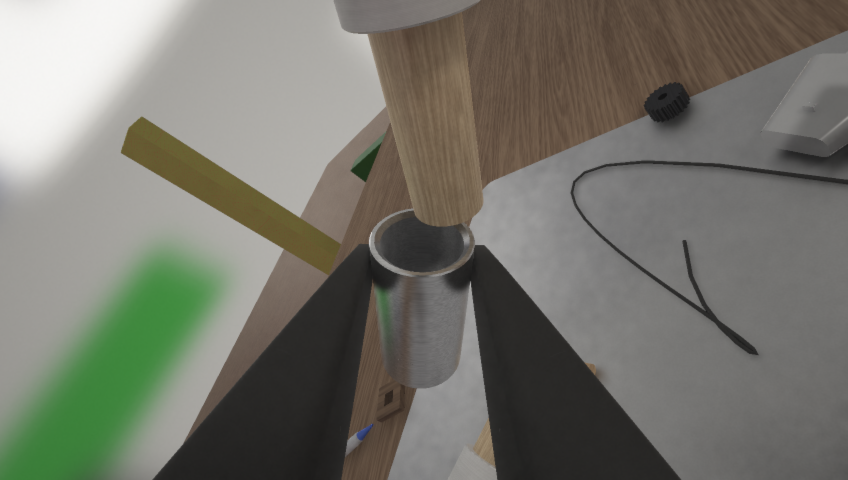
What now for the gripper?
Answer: Swing the grasped peg's tail end 12° right, pivoting on its tip. Move the grasped peg 7.3 mm left and 8.7 mm towards the camera. Then slide it straight in.
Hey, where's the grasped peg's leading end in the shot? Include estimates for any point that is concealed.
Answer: (448, 203)
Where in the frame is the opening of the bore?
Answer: (422, 238)
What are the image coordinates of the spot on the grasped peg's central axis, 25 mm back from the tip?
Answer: (433, 125)
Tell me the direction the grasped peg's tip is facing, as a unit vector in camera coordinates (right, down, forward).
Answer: [0.19, 0.74, 0.64]
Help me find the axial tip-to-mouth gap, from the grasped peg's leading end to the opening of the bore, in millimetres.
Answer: 6.3
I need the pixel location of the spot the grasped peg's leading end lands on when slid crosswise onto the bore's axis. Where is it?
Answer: (422, 221)
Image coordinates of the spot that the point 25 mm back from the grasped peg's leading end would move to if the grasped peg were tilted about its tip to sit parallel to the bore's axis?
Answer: (453, 123)
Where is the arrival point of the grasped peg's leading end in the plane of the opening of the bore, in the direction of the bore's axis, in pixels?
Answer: (447, 220)
